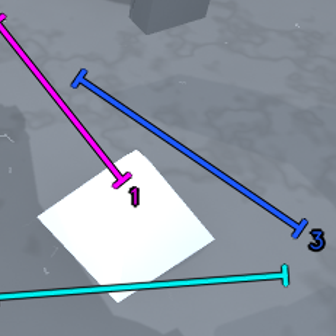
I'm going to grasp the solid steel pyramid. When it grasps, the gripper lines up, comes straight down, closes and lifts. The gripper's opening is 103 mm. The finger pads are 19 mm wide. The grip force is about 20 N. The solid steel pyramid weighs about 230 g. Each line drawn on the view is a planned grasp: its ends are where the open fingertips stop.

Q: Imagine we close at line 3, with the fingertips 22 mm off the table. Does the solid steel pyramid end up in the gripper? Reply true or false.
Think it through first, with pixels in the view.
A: Open fingertips: [79, 78] and [299, 228]
Way in: clear.
Between the pads: nothing. They close 7 mm to the side of it.
Answer: false
